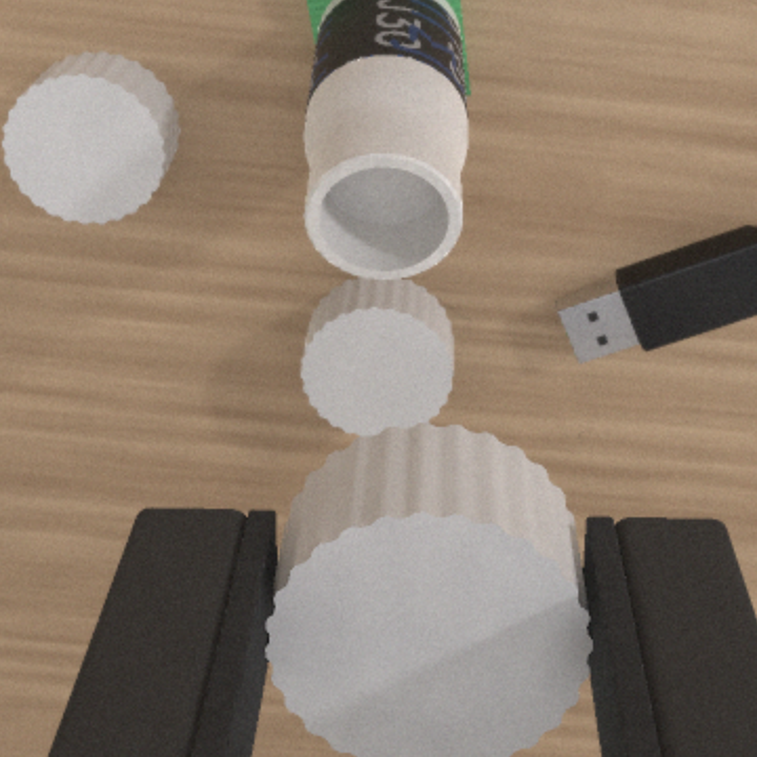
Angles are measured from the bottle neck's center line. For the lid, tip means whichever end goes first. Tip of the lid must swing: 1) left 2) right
1
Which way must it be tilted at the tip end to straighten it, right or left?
left
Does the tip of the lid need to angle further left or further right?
Further left
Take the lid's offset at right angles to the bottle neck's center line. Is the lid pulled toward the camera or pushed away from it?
pulled
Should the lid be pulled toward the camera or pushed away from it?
pushed
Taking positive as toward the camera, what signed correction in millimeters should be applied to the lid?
-3 mm
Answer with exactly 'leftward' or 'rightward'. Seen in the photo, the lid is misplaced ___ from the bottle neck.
rightward
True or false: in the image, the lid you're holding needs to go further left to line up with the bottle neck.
True
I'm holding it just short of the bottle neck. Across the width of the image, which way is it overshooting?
To the right.
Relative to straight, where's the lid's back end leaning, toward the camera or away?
It's leaning toward the camera.
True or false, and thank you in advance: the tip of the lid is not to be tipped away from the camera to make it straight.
True
